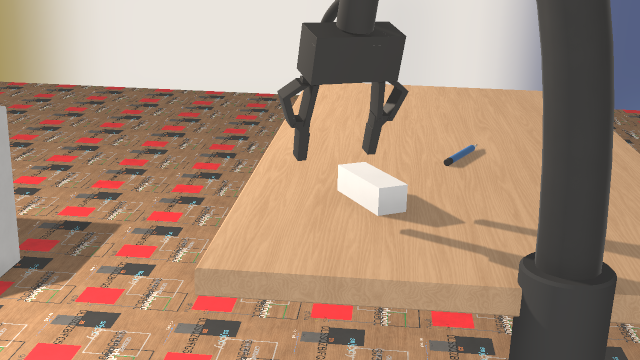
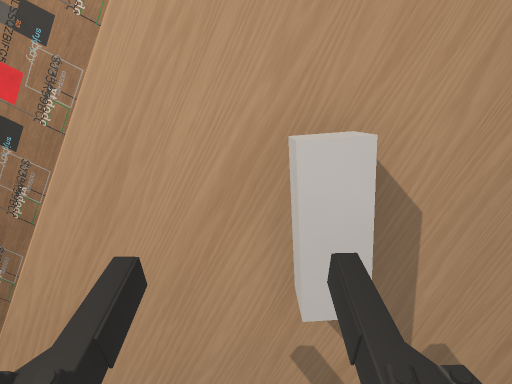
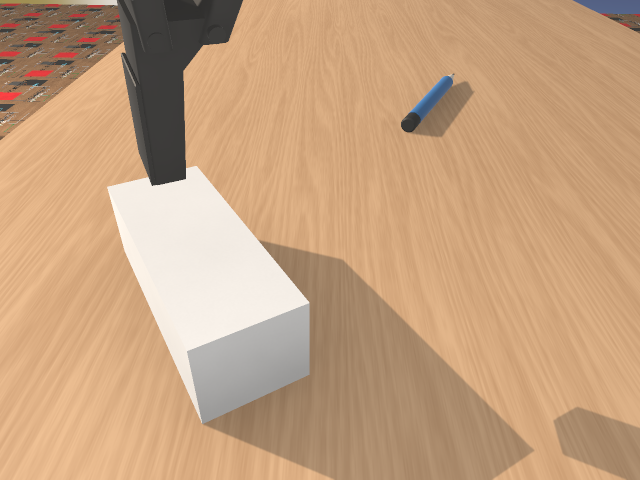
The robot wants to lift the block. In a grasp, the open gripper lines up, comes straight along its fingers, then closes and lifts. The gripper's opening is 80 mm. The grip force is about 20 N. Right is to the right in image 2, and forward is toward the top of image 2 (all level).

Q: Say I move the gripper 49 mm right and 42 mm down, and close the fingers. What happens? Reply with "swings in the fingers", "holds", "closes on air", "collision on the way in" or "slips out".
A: holds

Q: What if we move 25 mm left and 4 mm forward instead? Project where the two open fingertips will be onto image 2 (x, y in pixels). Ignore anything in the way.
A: (84, 262) and (271, 259)

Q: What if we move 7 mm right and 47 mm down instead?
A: (185, 228) and (320, 226)

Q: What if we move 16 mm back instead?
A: (147, 303) and (326, 300)

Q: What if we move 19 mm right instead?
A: (187, 271) and (373, 268)

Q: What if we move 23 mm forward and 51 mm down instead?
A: (173, 189) and (310, 187)

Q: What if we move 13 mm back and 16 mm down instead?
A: (159, 277) and (319, 274)

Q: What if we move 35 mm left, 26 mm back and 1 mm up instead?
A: (72, 323) and (248, 320)

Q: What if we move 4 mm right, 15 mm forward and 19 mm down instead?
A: (163, 222) and (328, 219)
